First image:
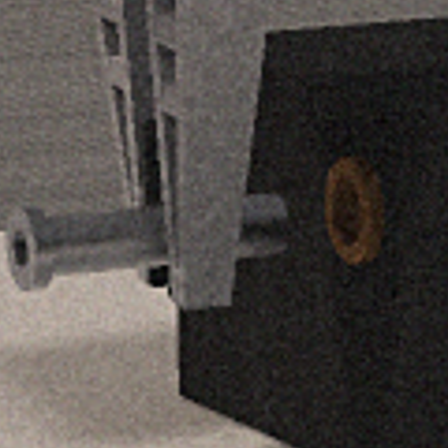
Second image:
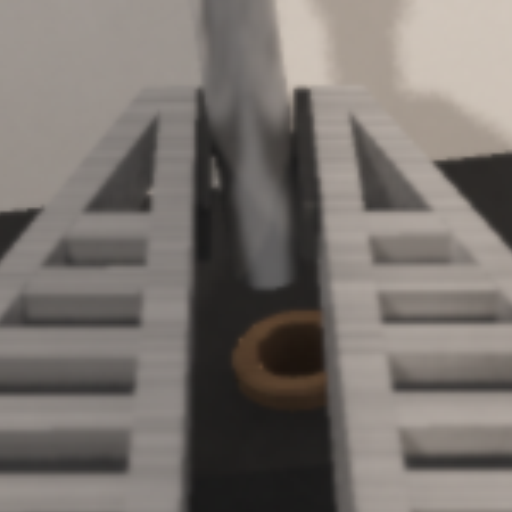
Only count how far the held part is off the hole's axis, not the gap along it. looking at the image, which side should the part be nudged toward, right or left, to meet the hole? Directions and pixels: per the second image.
right
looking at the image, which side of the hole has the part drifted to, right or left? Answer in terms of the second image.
left
